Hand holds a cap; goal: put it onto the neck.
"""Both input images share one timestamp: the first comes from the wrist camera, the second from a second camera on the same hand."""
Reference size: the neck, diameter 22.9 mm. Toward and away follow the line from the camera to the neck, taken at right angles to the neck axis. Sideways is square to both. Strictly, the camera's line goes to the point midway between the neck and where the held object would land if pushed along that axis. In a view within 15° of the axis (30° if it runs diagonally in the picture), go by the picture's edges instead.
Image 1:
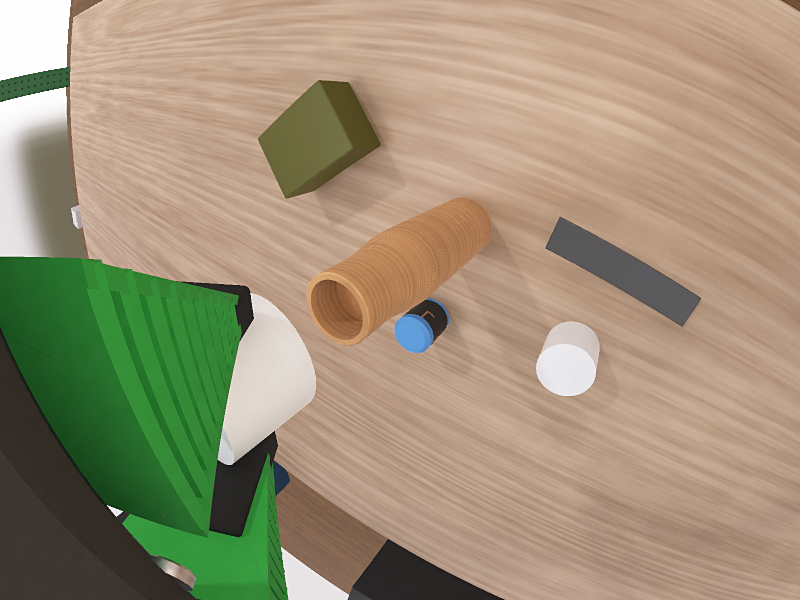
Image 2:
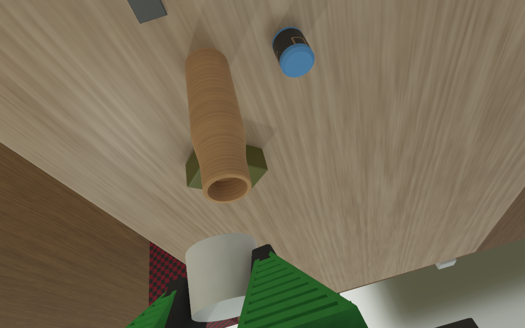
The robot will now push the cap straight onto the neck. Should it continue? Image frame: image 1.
No. Swing the cap's back end 2.7 degrees toward the viewer, pivoting on its leading end. Shift the cap 0.6 mm toward the bottom of the picture and 6.7 mm away from the viewer. Then push it straight on.
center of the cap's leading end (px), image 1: (270, 351)
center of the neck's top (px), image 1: (335, 310)
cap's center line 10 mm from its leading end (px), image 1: (236, 373)
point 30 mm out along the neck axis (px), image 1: (257, 363)
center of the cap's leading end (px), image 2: (221, 249)
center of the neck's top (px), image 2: (227, 190)
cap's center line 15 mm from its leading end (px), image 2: (228, 287)
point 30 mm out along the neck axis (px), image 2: (238, 250)
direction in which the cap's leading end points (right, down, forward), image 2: [-0.23, -0.78, 0.59]
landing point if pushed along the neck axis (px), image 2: (213, 189)
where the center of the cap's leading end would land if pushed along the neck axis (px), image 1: (348, 299)

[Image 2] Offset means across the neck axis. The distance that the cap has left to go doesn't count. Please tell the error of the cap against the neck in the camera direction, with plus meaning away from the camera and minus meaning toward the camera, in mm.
-1.9 mm
